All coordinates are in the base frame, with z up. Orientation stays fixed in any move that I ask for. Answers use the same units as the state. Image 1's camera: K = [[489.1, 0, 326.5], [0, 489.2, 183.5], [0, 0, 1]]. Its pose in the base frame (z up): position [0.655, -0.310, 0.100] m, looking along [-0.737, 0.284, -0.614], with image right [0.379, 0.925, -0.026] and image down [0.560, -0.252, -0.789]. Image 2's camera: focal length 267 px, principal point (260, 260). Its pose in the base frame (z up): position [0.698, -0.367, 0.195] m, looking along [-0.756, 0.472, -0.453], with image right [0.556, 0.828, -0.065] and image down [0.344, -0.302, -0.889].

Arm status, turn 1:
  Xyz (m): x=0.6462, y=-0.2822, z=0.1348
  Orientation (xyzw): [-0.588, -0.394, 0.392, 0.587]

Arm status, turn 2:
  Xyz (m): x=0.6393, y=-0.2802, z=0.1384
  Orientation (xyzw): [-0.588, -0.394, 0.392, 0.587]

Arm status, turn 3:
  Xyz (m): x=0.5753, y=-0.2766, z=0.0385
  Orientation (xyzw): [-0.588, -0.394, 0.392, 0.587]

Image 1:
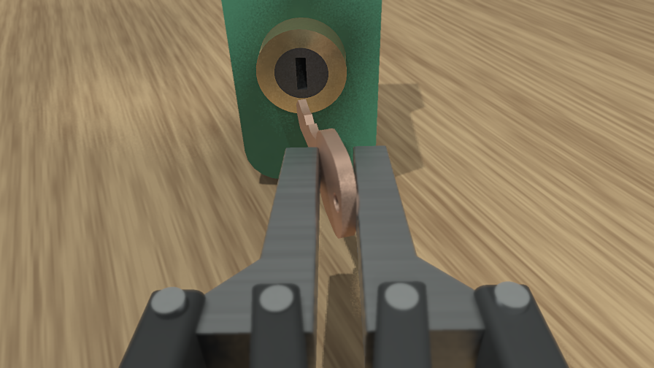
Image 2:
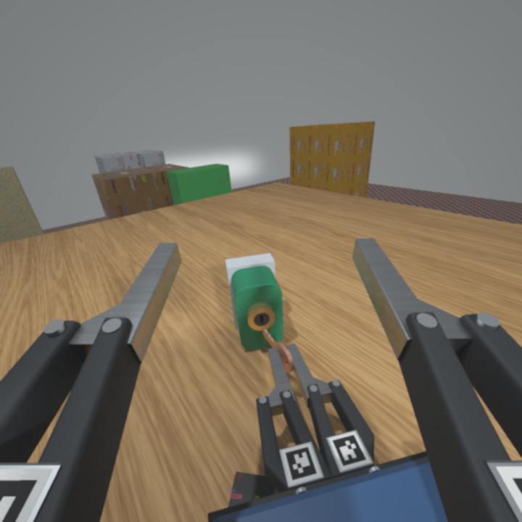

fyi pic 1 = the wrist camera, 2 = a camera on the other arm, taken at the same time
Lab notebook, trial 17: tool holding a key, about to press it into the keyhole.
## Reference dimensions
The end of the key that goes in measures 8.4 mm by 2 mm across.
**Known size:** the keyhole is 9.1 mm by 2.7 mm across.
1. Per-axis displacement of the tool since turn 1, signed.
x=-0.0709, y=0.0056, z=-0.0963
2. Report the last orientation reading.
[-0.588, -0.394, 0.392, 0.587]
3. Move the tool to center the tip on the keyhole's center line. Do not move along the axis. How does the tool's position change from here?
x=0.0001, y=0.0002, z=0.0056
